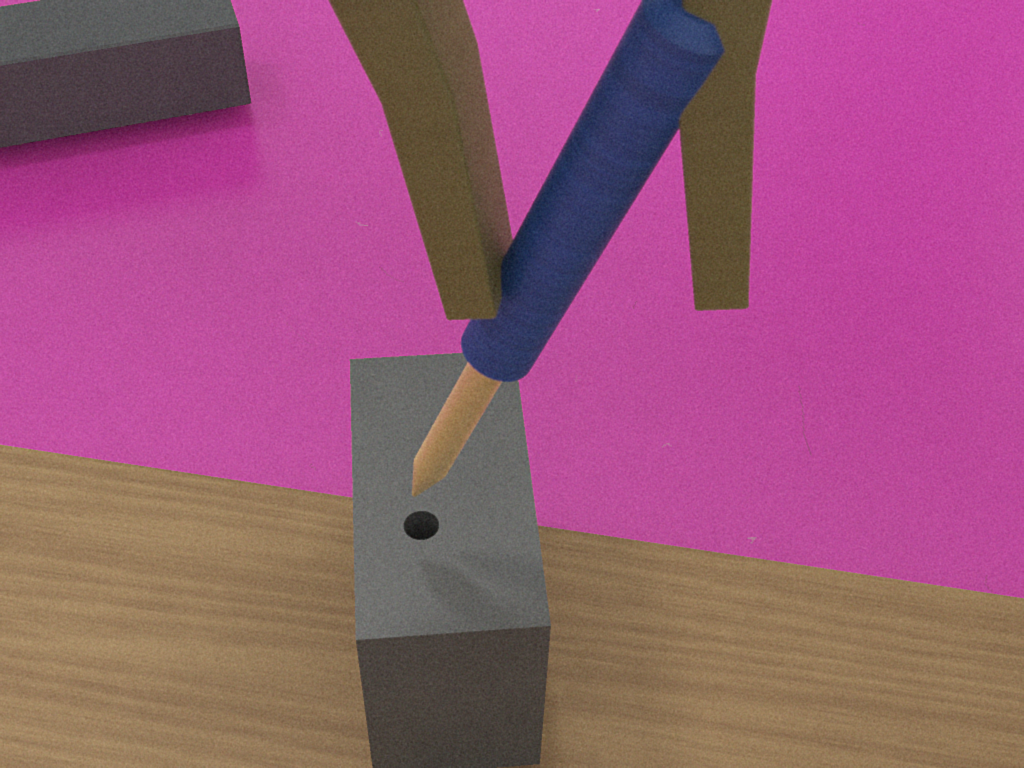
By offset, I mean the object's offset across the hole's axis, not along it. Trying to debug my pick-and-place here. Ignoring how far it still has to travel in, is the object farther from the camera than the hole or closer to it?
Closer

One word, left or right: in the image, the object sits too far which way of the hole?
left

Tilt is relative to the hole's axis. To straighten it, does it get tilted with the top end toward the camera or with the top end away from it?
Top away

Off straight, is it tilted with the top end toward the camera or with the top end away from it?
Top toward

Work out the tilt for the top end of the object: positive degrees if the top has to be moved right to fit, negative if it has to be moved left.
-20°

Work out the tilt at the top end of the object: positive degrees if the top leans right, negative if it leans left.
+20°
